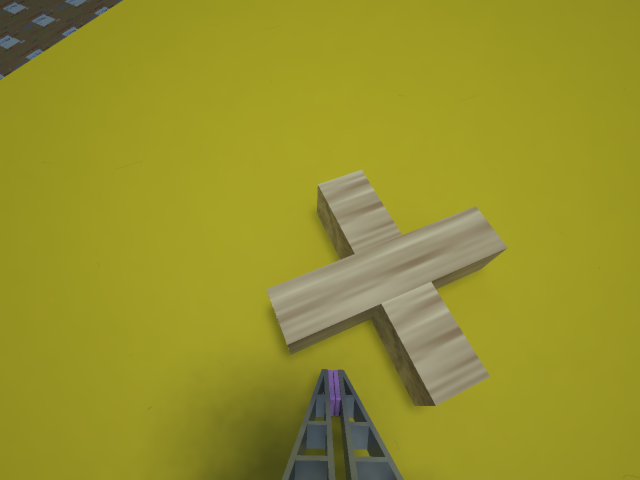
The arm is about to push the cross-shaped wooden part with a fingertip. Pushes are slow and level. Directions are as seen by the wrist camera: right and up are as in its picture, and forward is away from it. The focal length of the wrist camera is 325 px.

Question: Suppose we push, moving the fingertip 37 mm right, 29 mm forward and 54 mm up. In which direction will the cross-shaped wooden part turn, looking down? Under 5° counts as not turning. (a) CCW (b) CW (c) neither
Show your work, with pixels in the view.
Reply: The push goes from (332, 377) to (400, 252).
In the view, it goes mostly up.
The center of mass is at (385, 278).
The push's line passes through the center of mass.
Pushing up, through the center of mass, slides it with almost no turn.
Answer: c
